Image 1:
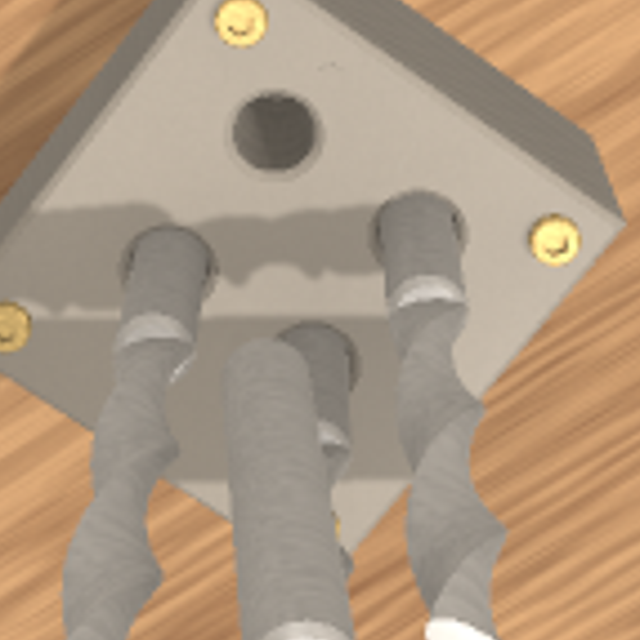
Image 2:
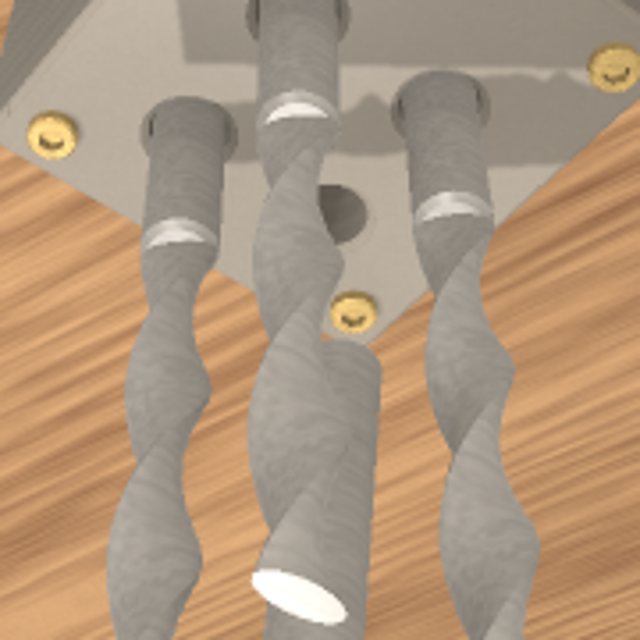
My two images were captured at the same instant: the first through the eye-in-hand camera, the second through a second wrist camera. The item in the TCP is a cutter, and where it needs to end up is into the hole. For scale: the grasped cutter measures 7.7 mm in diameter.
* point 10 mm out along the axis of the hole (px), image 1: (271, 171)
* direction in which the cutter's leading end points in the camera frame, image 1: [-0.11, -0.23, 0.97]
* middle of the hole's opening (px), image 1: (274, 136)
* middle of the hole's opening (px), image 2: (328, 220)

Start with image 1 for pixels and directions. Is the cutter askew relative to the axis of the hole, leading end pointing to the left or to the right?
left
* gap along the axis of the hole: 33 mm
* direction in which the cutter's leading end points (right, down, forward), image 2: [0.11, -0.61, 0.79]
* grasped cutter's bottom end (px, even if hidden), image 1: (264, 375)

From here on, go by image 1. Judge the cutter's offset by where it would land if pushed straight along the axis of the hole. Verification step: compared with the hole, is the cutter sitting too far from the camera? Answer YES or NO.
YES
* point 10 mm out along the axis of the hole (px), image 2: (329, 281)
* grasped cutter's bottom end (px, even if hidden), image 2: (339, 364)
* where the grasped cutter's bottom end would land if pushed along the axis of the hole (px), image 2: (333, 145)
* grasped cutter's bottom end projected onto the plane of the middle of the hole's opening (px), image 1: (272, 227)
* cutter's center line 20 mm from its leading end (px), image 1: (279, 494)

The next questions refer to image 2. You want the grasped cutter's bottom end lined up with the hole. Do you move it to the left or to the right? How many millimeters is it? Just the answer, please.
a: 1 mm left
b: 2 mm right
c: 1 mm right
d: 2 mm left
a

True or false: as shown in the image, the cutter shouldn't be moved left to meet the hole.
False
